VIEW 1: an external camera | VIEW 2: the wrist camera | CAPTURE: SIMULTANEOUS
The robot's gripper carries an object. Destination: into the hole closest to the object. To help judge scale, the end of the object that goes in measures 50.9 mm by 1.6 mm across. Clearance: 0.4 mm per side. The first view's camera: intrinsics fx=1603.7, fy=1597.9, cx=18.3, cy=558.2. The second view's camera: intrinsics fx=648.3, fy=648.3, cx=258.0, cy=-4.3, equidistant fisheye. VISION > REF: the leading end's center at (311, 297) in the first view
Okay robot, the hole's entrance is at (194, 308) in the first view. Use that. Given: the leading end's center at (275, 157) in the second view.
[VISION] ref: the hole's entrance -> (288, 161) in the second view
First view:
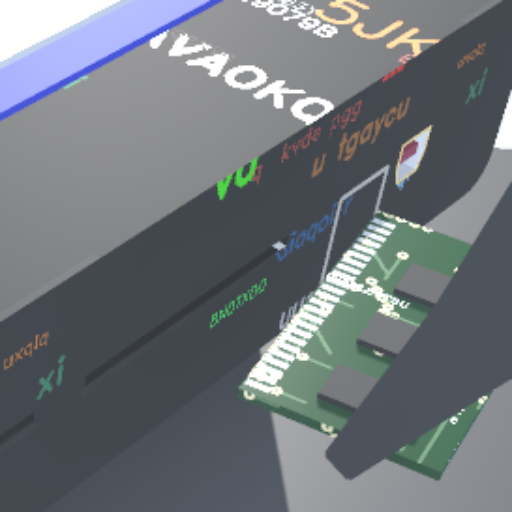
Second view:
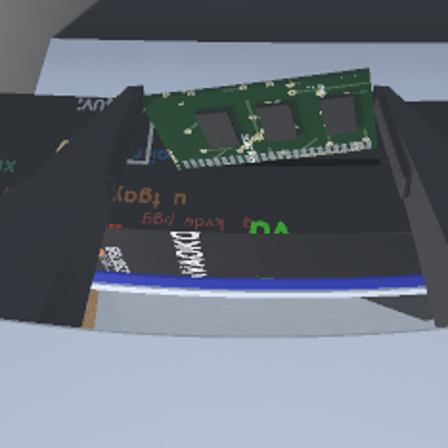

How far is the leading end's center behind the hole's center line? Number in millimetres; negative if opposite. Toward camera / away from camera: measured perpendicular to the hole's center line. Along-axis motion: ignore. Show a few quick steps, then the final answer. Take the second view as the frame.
The second view: leading end at (275, 157), hole at (288, 161)
The first view: leading end at (311, 297), hole at (194, 308)
Let g be the gap along the axis, d the offset away from the second view's camera, and s the offset to the right in the second view
s ≈ -3.5 mm
In the second view it looks 0.7 mm out along the axis: 0.52 g + 0.85 d + 0.02 s = 0.7
In the first view it looks 14.1 mm out along the axis: 0.91 g + 0.26 d - 0.33 s = 14.1
Solving: g = 16.9 mm, d = -9.4 mm
=> -9.4
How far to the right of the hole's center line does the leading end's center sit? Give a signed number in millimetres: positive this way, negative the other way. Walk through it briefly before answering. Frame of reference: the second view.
Leading end at (275, 157), hole at (288, 161)
Gap along the axis ≈ 17.1 mm
Pushed straight in, it lands at (274, 190)
Its miss has a component of 12.7 px to the left
Scale that way ≈ 3.62 px/mm
Offset = 12.7 / 3.62 = 3.5 mm
=> -3.5
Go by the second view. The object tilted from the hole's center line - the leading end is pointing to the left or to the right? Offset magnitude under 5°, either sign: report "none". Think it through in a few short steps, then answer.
Leading end at (275, 157)
30 mm back along its center line: (251, 85)
If it were straight, that would be at (278, 84)
The difference has a component of 26.9 px to the left
At about 4.65 px/mm, that's 26.9 / 4.65 = 5.8 mm
Its tail end leans asin(5.8 / 30) = 11° that way, so its leading end points to the right
=> Right
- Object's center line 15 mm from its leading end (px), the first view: (406, 334)
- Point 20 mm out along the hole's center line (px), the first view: (300, 368)
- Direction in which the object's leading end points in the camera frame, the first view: [-0.86, -0.41, 0.32]
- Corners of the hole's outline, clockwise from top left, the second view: (197, 156), (379, 157), (380, 164), (196, 163)
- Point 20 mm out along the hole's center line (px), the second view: (291, 120)
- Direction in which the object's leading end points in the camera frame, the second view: [0.19, 0.71, 0.68]
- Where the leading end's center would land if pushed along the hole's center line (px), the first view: (219, 247)
